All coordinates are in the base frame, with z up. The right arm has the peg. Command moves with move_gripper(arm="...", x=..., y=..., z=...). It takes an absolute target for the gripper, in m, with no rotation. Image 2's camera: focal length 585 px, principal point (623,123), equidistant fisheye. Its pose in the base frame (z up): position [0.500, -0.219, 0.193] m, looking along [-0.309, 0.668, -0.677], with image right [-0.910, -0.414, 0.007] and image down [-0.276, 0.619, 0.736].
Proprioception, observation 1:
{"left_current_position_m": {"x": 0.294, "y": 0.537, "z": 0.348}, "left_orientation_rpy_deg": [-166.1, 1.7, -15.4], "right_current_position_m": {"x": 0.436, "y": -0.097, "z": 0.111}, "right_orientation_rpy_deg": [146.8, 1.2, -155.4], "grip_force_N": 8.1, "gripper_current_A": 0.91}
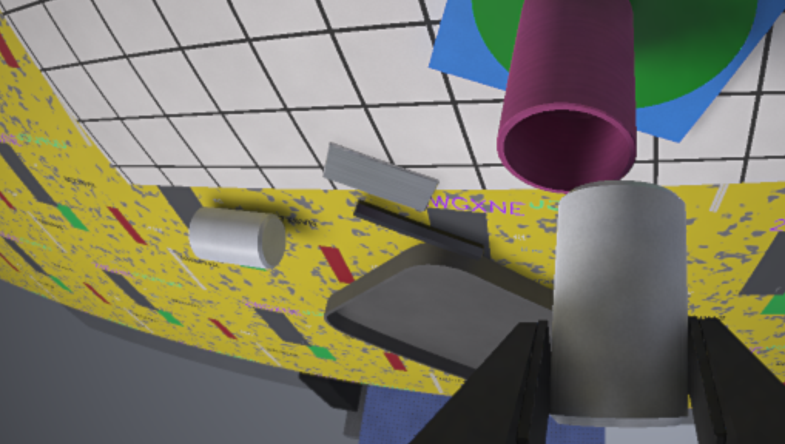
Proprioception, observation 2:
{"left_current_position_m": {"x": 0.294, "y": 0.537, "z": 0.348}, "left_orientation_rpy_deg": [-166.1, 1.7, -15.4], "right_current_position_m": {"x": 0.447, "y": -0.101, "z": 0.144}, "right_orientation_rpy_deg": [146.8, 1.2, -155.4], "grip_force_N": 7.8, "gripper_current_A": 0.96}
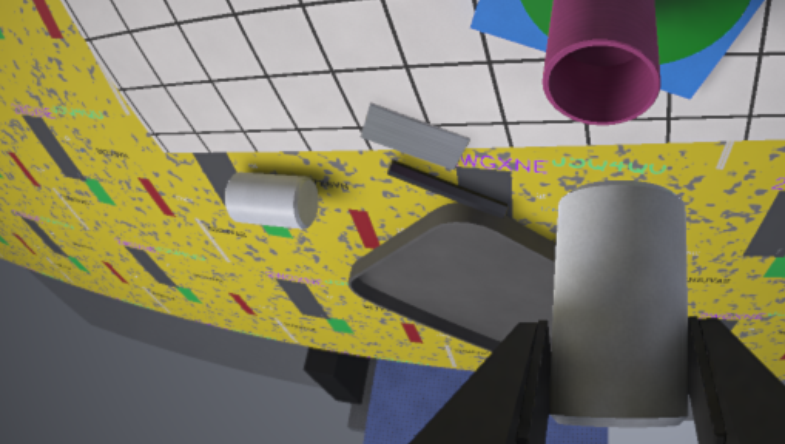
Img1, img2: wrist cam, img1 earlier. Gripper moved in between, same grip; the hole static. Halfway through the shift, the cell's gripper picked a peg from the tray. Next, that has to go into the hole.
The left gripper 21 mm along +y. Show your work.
Now at {"x": 0.294, "y": 0.537, "z": 0.348}
Move by {"x": 0.000, "y": 0.021, "z": 0.000}
x: 0.294 + 0.000 = 0.294
y: 0.537 + 0.021 = 0.558
z: 0.348 + 0.000 = 0.348
Final answer: move_gripper(arm="left", x=0.294, y=0.558, z=0.348)
